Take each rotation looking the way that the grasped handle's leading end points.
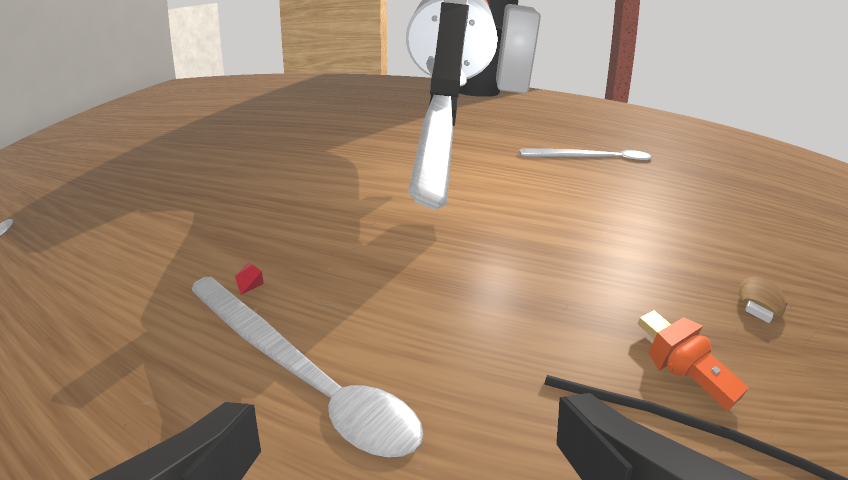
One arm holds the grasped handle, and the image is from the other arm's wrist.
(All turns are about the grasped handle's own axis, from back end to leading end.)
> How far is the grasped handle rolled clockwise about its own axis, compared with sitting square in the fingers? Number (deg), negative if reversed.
-20
